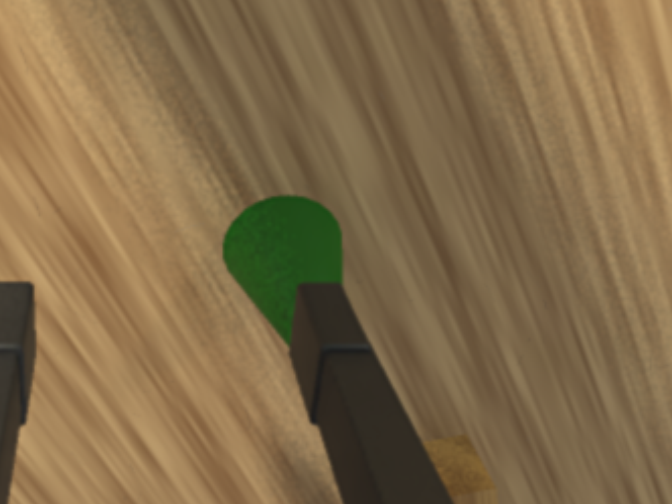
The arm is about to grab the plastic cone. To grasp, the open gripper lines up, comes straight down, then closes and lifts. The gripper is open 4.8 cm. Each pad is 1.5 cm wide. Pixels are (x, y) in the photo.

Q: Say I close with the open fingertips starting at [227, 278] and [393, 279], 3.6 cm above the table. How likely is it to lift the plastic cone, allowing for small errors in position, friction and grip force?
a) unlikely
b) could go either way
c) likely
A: a
